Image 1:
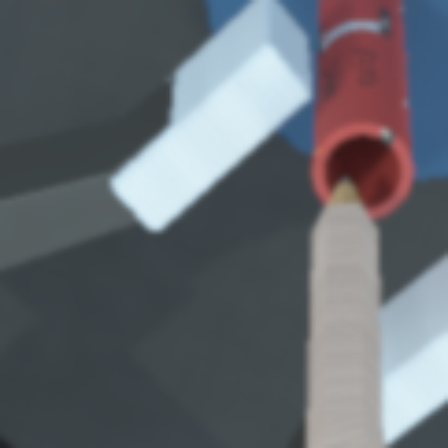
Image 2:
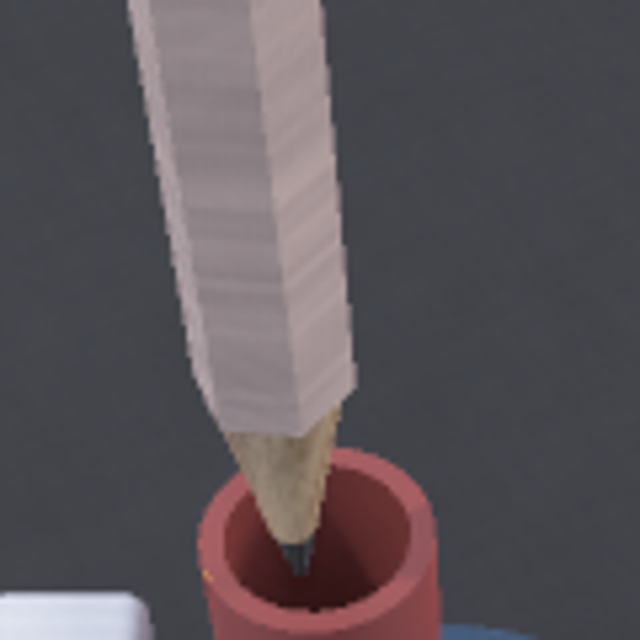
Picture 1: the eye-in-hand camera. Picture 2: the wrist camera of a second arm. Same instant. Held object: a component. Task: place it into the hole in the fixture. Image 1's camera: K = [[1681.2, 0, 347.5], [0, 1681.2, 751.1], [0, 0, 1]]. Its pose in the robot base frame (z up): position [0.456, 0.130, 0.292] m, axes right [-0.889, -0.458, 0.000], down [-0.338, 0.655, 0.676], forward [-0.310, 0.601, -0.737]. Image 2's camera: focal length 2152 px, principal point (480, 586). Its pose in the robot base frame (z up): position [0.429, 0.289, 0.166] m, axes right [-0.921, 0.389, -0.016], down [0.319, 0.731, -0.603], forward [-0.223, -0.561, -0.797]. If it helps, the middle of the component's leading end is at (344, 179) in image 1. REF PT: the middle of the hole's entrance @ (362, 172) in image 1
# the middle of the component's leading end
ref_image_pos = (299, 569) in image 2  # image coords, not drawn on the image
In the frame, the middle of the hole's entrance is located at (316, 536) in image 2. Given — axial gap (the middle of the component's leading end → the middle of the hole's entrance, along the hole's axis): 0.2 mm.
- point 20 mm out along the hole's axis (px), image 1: (363, 238)
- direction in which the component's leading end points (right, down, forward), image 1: [0.00, -0.67, 0.74]
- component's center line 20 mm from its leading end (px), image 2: (266, 318)
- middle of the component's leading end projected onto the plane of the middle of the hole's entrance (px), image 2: (299, 571)
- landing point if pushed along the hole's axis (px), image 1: (344, 179)
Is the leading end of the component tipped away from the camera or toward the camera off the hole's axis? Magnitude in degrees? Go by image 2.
0°
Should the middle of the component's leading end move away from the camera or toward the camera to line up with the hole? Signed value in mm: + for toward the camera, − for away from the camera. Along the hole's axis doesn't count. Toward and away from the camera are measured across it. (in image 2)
-2.3
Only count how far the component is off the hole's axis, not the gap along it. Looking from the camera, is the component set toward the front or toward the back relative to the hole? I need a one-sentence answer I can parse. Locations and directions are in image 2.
It is set toward the front.
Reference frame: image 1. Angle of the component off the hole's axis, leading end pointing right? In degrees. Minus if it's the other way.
0
